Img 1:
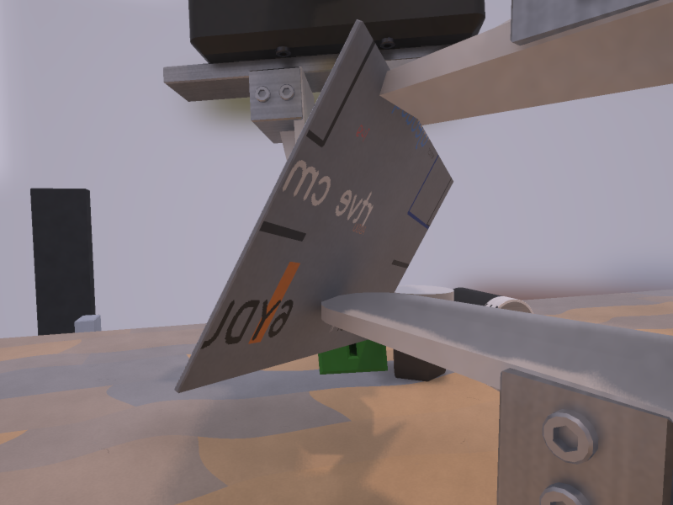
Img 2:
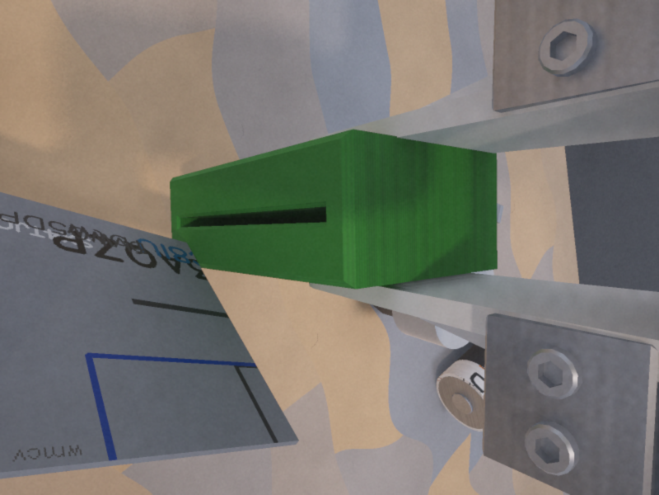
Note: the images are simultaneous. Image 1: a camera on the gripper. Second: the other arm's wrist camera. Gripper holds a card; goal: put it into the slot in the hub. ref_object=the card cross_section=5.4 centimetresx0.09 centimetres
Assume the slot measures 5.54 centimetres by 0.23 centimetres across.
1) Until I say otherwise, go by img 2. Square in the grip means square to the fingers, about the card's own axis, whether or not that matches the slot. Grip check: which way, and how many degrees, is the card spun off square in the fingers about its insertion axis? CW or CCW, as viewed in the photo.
CW 26°
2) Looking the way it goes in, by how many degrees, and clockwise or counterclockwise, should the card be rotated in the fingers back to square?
It should be rotated 26° counterclockwise back to square.
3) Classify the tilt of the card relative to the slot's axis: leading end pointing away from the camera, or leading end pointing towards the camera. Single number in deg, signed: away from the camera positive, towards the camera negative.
10
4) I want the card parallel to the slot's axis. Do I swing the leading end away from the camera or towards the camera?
Towards
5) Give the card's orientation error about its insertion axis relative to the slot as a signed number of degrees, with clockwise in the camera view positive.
33°
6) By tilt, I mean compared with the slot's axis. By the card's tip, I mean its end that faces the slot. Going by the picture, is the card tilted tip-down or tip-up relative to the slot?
tip-down
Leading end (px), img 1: (409, 261)
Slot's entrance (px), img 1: (346, 267)
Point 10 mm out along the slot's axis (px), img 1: (343, 269)
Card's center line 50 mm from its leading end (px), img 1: (355, 243)
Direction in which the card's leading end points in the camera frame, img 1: [0.37, 0.09, 0.93]
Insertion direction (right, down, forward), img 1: [0.08, -0.02, 1.00]
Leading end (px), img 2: (230, 322)
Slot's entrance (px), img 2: (232, 219)
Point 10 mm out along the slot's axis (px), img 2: (180, 219)
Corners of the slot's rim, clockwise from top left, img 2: (177, 217), (322, 206), (323, 222), (177, 227)
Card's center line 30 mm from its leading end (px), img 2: (57, 298)
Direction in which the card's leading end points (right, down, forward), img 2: [0.66, 0.23, 0.72]
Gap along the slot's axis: 1 mm
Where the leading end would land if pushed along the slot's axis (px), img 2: (236, 321)
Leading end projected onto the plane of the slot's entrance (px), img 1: (409, 261)
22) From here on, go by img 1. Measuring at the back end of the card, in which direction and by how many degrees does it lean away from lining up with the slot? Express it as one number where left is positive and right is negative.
+17°
